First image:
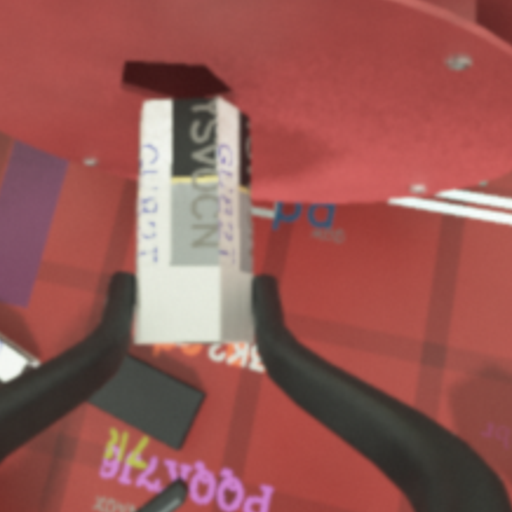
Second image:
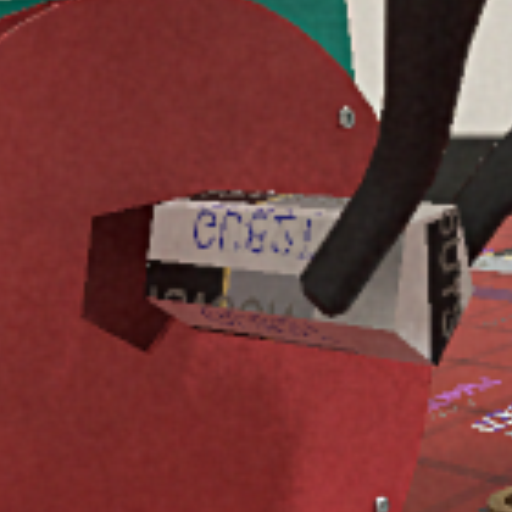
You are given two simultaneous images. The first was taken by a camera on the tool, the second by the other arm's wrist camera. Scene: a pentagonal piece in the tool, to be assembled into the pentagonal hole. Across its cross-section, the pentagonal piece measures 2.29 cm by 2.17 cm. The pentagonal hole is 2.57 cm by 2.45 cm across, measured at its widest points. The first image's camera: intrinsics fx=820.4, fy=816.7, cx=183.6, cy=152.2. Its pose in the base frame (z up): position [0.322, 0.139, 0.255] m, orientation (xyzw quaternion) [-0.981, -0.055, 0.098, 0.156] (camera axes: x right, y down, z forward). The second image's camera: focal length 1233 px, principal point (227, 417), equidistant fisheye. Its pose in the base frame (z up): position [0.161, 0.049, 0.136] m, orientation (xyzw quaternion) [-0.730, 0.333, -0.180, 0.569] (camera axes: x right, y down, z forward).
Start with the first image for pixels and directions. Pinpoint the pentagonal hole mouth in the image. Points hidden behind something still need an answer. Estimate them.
(174, 84)

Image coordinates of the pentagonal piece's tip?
(190, 114)

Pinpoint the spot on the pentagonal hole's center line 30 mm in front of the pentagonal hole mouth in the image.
(152, 226)

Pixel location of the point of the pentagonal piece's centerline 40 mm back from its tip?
(189, 318)

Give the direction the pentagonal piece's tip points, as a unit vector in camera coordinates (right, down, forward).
[0.01, -0.97, 0.26]

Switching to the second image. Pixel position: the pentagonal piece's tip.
(189, 257)

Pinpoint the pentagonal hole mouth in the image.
(140, 274)

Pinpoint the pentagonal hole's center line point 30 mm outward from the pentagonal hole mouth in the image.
(274, 284)

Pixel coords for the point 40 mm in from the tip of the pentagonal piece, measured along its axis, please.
(407, 280)

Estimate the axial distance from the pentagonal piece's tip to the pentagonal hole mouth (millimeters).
7.1 mm

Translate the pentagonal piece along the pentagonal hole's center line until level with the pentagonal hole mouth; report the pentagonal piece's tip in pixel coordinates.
(160, 255)

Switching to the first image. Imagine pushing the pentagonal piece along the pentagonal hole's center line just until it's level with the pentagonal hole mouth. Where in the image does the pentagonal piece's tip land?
(195, 81)

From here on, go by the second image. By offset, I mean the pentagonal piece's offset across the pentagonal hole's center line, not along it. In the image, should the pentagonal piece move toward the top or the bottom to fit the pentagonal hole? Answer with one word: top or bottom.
bottom

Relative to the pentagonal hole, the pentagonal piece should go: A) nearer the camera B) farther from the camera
A

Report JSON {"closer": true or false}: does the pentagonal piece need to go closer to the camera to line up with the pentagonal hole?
{"closer": true}

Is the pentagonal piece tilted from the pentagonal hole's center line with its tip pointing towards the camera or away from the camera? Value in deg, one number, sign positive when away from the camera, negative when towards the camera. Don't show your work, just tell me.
-7.7

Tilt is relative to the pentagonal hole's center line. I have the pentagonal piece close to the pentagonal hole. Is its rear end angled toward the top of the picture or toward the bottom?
Bottom

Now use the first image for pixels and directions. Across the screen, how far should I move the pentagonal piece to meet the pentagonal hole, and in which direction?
4.1 mm to the left

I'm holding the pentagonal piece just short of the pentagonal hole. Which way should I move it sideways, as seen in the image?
Left.
